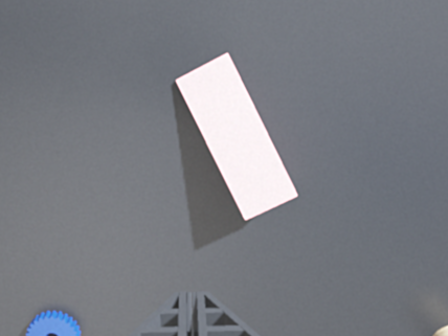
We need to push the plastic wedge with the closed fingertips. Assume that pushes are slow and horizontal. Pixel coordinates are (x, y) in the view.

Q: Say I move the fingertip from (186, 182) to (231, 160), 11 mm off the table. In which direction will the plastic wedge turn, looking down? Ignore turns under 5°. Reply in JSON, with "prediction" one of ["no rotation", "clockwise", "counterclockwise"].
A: {"prediction": "no rotation"}
